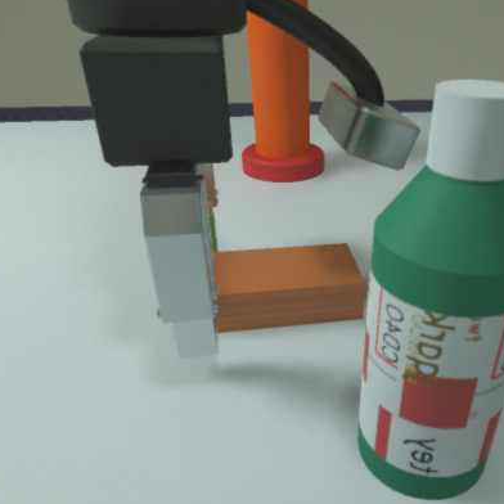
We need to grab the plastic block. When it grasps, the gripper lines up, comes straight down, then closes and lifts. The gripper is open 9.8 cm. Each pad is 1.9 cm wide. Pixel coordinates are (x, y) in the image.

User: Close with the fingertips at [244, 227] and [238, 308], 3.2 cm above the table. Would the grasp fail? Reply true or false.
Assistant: true
